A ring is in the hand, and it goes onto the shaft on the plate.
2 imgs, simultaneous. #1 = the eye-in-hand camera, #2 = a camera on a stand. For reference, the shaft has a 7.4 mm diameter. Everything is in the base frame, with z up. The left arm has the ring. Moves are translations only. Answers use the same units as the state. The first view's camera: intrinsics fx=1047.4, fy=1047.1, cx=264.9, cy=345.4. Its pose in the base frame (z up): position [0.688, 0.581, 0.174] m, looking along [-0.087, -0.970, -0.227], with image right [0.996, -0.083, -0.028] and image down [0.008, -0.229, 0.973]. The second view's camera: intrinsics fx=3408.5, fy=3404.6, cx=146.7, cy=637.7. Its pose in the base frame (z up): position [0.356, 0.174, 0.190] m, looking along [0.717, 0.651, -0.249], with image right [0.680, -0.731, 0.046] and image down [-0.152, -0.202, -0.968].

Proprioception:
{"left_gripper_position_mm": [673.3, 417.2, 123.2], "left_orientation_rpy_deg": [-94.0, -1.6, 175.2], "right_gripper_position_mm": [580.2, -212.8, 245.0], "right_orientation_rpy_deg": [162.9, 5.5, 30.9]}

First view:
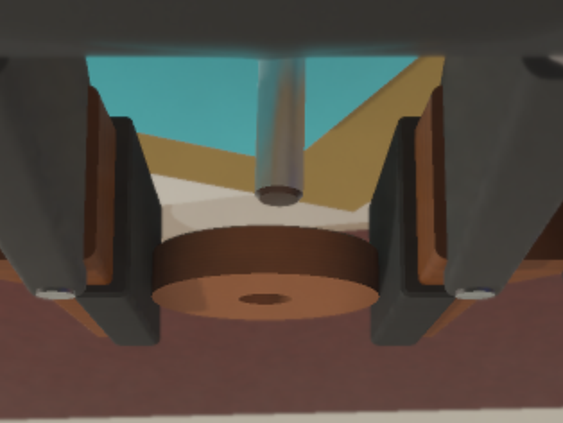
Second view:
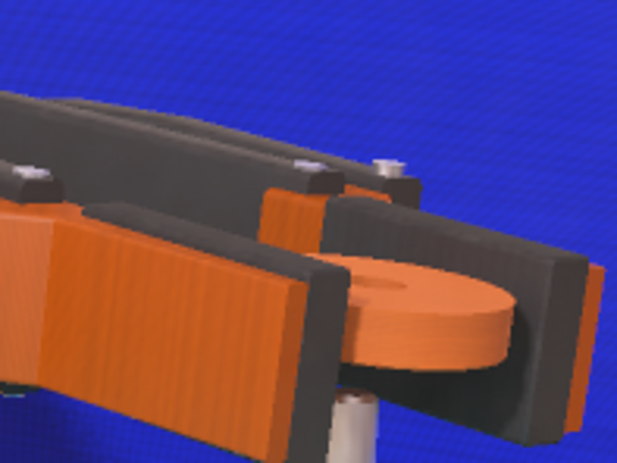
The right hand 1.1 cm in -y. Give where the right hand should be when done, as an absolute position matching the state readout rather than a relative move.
[580.2, -223.8, 245.0]
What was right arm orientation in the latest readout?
[162.9, 5.5, 30.9]
